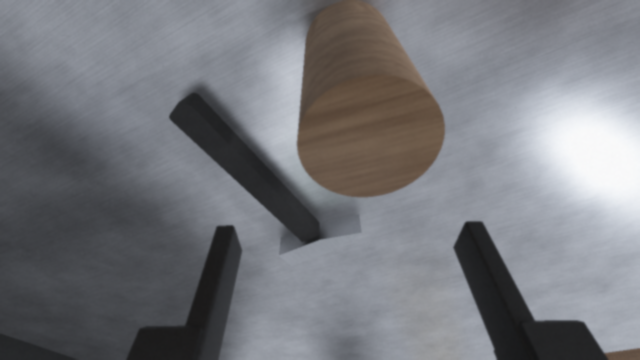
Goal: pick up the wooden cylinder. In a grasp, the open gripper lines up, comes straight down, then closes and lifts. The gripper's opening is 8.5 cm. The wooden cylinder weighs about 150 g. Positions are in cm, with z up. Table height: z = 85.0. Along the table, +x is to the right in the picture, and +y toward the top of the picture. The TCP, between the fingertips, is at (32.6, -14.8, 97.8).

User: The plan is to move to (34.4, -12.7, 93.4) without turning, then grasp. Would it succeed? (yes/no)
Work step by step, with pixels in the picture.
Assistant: Open fingertips: (289, 129) and (478, 126)
Their height above the table: 8.4 cm
Way in: clear.
The fingers overlap it by 2.3 cm from their tips.
Width at the pads: 5.6 cm
Once gripped, the pads press on it head-on.
Weight: about 150 g
Center of mass: (356, 85), 0.7 cm horizontally from the middle of where it's gripped
The pads can hold that.
Answer: yes

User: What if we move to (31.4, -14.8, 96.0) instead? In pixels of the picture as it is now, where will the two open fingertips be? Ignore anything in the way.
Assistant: (219, 204) and (415, 200)

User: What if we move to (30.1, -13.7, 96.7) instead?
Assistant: (175, 199) and (393, 195)

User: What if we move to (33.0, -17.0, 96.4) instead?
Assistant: (262, 242) and (442, 239)

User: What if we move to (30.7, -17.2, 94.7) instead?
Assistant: (222, 218) and (386, 215)
